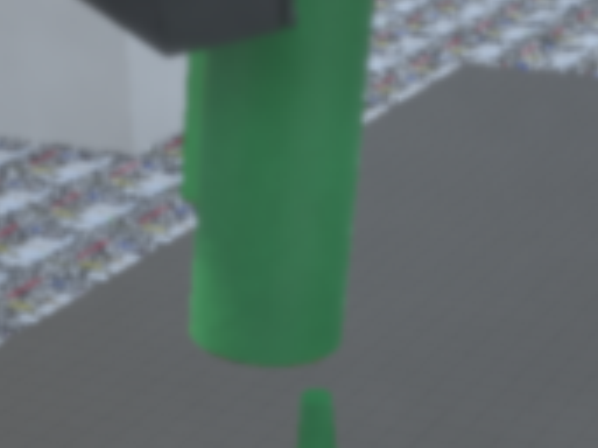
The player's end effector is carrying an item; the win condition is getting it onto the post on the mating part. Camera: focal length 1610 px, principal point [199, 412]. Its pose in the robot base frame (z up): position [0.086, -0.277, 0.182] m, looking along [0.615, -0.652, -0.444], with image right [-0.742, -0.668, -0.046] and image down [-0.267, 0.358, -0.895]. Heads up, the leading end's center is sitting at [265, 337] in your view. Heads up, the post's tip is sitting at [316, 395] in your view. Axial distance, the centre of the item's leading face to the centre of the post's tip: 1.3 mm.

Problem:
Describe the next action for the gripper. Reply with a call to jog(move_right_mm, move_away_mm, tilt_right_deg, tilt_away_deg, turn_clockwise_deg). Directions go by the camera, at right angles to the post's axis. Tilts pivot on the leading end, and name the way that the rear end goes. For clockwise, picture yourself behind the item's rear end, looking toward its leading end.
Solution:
jog(3.9, -7.3, -5, -3, 0)
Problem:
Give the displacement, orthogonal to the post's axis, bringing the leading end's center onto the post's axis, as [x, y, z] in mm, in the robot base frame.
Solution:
[-7.6, 3.2, -0.4]
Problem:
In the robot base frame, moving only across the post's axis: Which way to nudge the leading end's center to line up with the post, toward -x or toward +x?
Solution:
-x
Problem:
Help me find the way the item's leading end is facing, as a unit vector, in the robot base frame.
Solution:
[0.07, 0.07, -1.00]
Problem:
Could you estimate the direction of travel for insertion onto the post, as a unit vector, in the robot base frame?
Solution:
[0.04, -0.03, -1.00]
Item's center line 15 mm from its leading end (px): [279, 153]
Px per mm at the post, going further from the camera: 6.4
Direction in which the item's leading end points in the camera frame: [-0.05, 0.90, 0.44]
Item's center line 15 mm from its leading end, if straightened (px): [260, 157]
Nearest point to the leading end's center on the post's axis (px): [316, 380]
